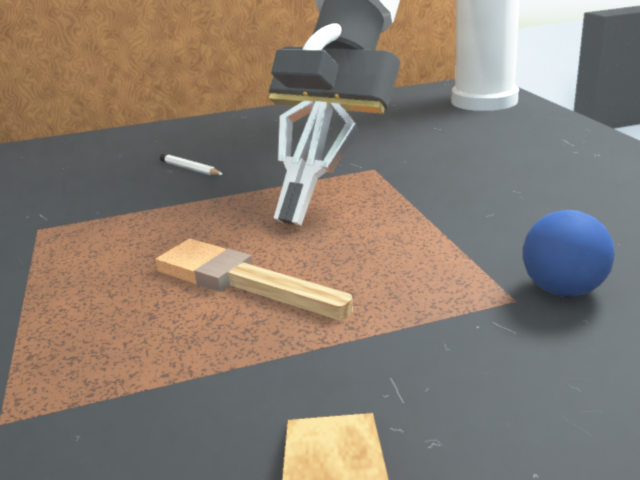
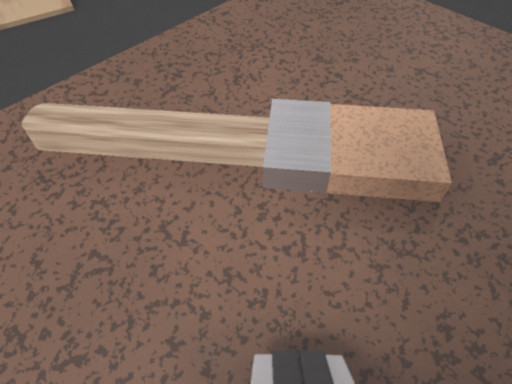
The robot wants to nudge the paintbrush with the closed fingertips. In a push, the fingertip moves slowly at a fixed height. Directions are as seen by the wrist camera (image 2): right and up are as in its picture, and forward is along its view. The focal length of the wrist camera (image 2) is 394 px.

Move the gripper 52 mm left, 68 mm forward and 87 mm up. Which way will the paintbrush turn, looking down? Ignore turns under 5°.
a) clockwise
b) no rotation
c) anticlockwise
a
